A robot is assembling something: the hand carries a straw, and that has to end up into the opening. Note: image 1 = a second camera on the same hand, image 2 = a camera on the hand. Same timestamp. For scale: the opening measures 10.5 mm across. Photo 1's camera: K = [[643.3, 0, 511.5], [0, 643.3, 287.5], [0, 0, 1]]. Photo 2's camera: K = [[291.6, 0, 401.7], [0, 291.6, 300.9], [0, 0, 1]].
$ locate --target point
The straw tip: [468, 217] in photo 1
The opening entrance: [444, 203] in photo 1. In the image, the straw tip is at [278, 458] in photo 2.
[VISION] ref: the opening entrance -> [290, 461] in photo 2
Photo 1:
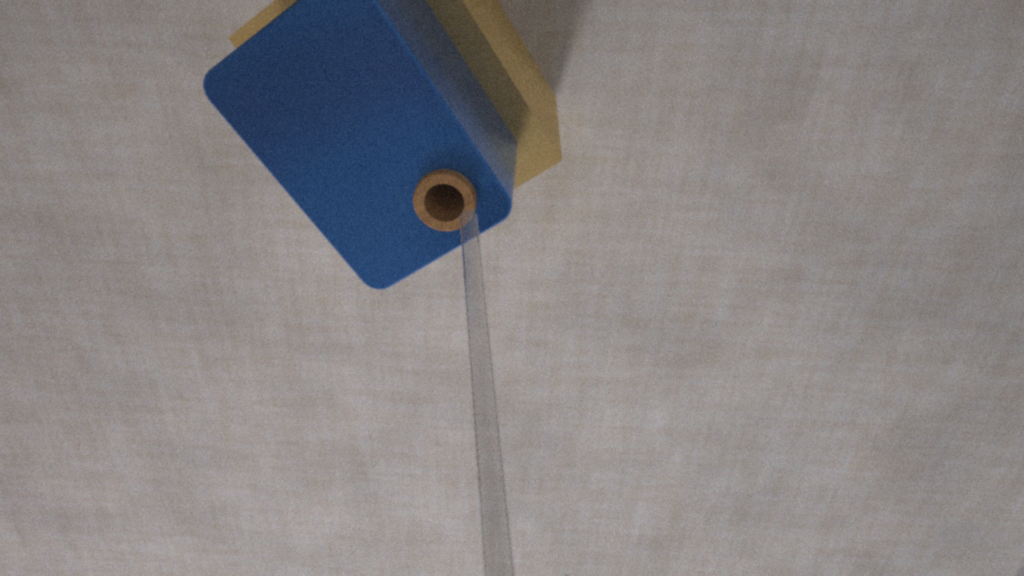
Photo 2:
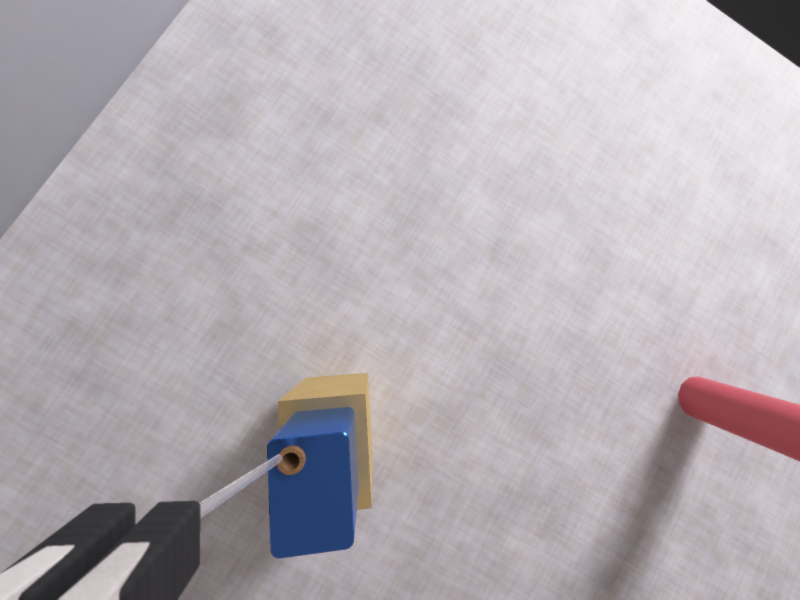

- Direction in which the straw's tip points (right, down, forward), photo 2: [-0.07, 0.29, 0.95]
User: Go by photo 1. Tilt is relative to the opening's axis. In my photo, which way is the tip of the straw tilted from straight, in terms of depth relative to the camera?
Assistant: Toward the camera
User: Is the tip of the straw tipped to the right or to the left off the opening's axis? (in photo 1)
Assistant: Left
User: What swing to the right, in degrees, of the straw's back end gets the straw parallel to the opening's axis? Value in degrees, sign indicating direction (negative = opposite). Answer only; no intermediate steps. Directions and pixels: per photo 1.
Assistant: -11
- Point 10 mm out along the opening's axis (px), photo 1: [438, 218]
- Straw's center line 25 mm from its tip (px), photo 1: [474, 281]
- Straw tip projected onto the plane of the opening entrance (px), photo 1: [470, 208]
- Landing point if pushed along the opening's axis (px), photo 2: [281, 454]
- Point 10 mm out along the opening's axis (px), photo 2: [285, 470]
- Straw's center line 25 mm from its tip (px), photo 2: [261, 470]
